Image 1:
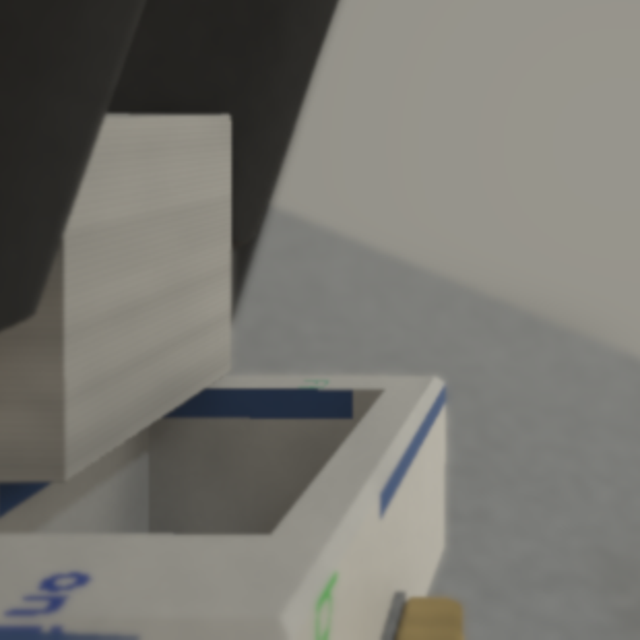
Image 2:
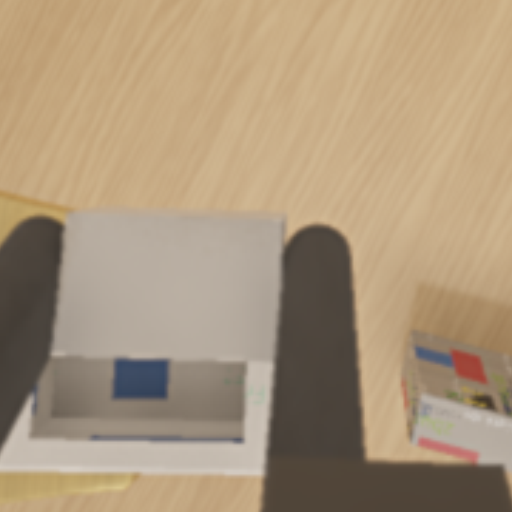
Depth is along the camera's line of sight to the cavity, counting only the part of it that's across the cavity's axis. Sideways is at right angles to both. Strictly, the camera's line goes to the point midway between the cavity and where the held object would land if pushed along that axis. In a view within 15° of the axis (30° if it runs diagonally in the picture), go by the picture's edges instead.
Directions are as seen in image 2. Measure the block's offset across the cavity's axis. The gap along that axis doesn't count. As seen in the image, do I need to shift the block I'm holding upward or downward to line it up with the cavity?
downward
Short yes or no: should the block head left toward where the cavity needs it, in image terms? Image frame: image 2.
Yes
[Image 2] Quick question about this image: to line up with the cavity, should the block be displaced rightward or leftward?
It should be displaced leftward.
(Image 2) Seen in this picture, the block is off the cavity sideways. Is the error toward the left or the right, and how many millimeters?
Toward the right, 7.6 mm
